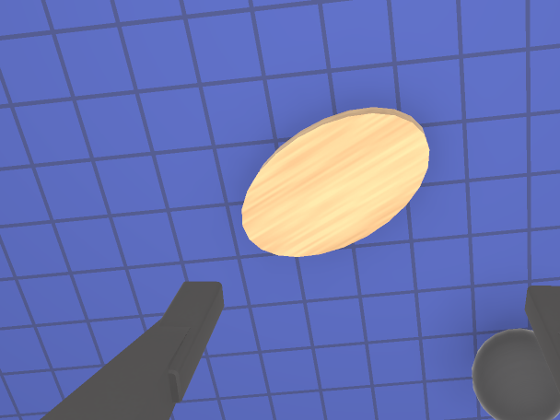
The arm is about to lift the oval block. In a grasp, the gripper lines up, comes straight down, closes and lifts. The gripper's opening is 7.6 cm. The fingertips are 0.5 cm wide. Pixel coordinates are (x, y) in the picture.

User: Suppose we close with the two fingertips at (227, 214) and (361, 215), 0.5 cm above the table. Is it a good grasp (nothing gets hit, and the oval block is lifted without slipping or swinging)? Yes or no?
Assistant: No
